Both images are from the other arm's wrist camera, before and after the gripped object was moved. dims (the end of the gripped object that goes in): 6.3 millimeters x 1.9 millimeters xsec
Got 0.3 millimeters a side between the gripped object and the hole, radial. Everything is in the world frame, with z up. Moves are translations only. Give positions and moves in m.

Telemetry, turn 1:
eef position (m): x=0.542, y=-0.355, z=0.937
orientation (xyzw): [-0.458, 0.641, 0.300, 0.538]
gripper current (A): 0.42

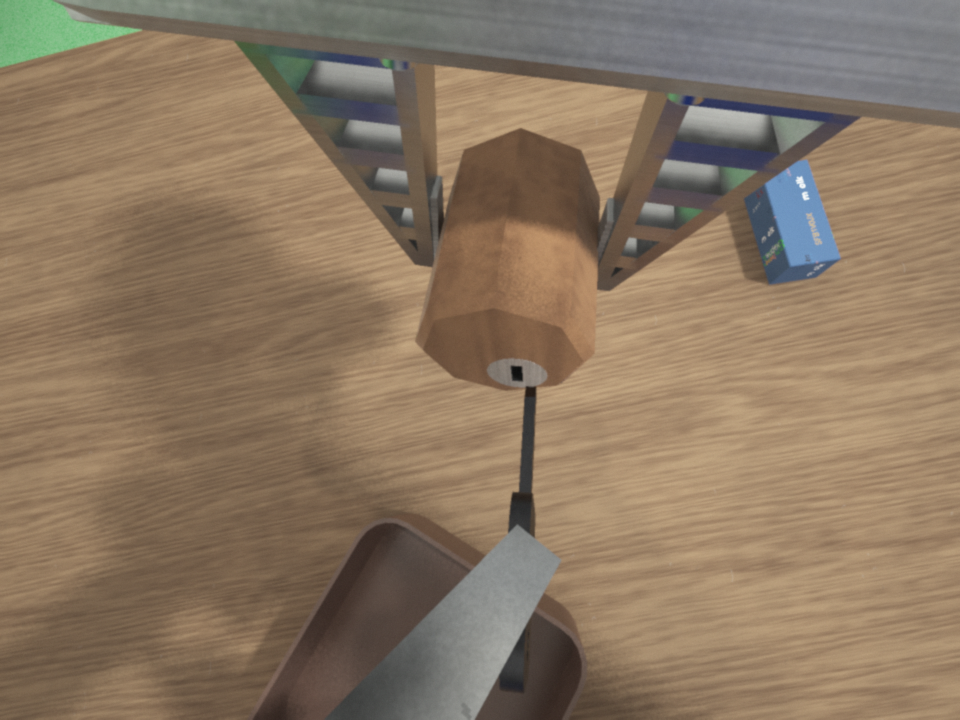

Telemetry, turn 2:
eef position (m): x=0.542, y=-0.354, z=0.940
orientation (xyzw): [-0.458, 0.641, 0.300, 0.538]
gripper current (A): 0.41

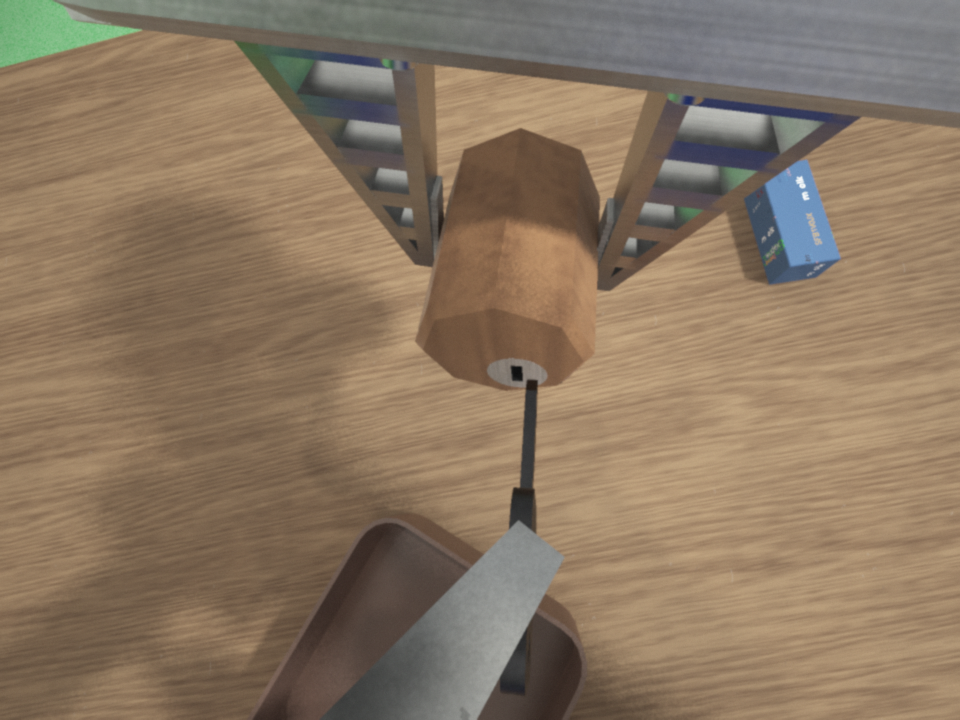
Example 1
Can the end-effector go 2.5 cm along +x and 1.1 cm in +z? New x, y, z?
x=0.567, y=-0.354, z=0.951
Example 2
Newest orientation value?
[-0.458, 0.641, 0.300, 0.538]
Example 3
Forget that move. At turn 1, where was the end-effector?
x=0.542, y=-0.355, z=0.937
